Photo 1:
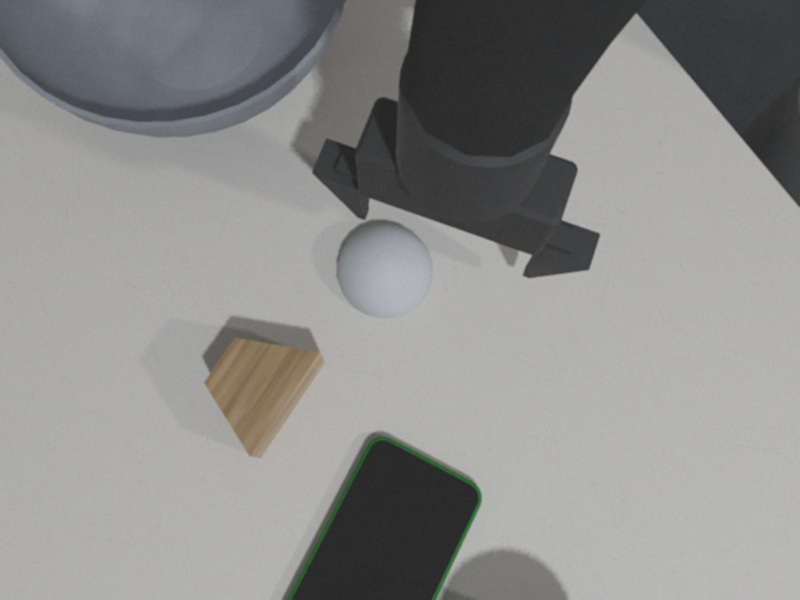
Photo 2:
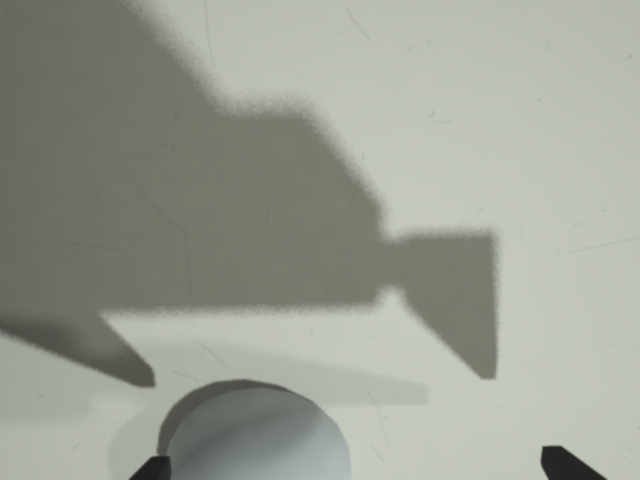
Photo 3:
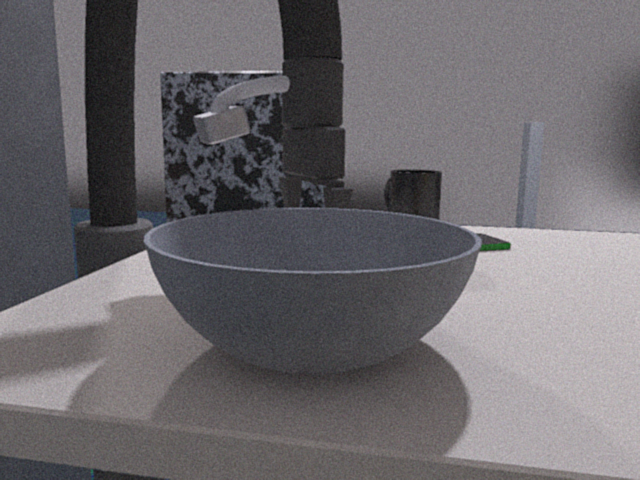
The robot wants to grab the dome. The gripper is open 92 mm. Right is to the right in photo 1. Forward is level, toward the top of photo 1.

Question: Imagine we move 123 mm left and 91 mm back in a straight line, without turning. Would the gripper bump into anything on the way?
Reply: No
